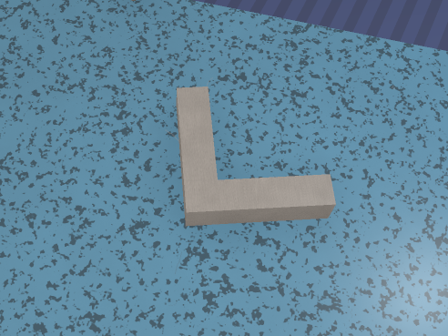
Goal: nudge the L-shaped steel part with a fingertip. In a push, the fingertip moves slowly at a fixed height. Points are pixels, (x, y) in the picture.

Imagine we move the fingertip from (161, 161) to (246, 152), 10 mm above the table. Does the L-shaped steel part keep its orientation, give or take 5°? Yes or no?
No

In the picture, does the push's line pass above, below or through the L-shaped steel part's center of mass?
Above it

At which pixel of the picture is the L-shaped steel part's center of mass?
(229, 173)
